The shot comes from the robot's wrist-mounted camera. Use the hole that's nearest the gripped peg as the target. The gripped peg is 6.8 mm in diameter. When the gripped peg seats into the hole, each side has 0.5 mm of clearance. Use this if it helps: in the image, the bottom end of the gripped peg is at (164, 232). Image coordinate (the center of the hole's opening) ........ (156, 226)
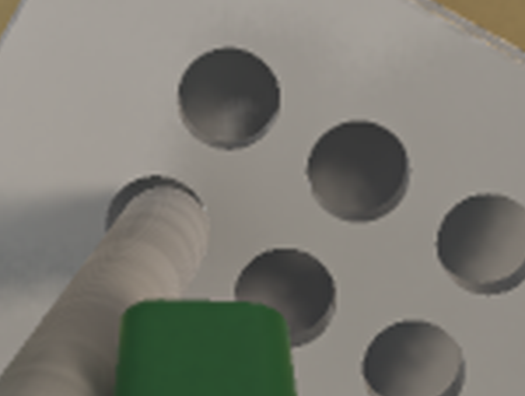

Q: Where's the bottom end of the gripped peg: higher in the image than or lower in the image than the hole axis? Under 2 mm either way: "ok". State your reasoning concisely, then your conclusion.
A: Tip at (164, 232), hole at (156, 226)
Gap along the axis ≈ 1.9 mm
Pushed straight in, it lands at (165, 226)
Its miss has a component of 0.6 px down in the image
Scale that way ≈ 13.03 px/mm
Offset = 0.6 / 13.03 = 0.0 mm
Answer: ok
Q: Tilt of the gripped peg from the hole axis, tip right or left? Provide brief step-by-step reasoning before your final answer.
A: Tip at (164, 232)
30 mm back along its center line: (94, 347)
If it were straight, that would be at (141, 345)
The difference has a component of 47.9 px left
At about 16.95 px/mm, that's 47.9 / 16.95 = 2.8 mm
Its tail end leans asin(2.8 / 30) = 5° that way, so its tip points right
Answer: Right
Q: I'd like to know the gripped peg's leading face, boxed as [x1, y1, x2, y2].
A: [119, 187, 209, 276]
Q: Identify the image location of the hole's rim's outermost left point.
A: (105, 225)
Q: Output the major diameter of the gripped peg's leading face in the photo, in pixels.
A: 92
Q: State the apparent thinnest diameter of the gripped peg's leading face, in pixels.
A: 88
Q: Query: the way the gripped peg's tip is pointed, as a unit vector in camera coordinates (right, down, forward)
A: [0.15, -0.10, 0.98]
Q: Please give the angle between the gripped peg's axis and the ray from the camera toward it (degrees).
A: 15
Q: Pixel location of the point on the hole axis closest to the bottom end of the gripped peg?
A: (155, 231)
